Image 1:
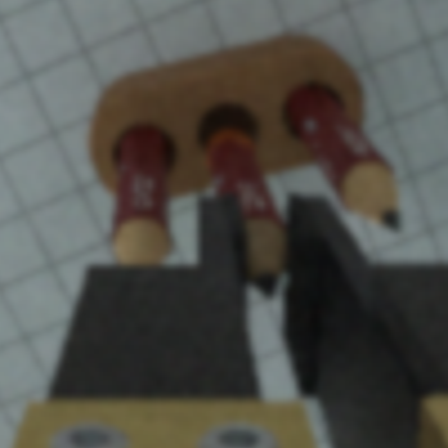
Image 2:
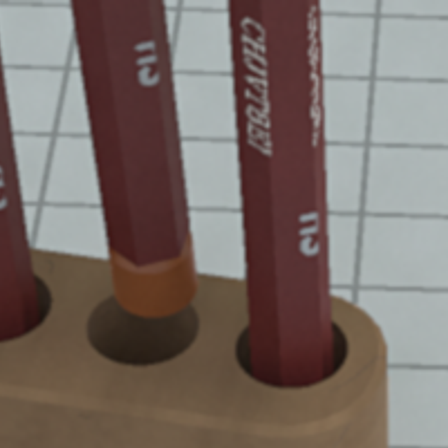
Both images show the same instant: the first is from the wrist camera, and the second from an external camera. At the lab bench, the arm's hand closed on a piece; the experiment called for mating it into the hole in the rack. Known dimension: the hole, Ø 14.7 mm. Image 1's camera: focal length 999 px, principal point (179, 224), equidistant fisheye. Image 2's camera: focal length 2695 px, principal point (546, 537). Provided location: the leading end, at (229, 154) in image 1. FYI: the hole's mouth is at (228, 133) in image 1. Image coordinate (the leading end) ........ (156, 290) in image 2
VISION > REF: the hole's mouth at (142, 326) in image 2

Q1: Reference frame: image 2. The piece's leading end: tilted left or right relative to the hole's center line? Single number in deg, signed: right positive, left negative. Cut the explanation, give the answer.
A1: 1
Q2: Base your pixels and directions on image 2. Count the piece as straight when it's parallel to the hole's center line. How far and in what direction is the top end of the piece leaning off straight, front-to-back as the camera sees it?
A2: 5° toward the camera
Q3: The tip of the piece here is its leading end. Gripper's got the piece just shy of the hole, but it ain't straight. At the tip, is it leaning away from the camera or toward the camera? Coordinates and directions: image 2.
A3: Away
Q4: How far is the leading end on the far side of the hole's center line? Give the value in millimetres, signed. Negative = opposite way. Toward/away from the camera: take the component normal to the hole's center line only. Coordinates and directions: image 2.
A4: 3.5
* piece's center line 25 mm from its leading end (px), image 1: (236, 175)
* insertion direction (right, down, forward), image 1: [-0.03, -0.32, 0.95]
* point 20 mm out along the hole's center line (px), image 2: (130, 210)
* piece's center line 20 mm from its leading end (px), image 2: (142, 182)
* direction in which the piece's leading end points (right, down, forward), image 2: [-0.03, 0.60, 0.80]
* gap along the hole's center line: 2.8 mm
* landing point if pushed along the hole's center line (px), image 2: (158, 306)
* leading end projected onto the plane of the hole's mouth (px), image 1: (229, 150)
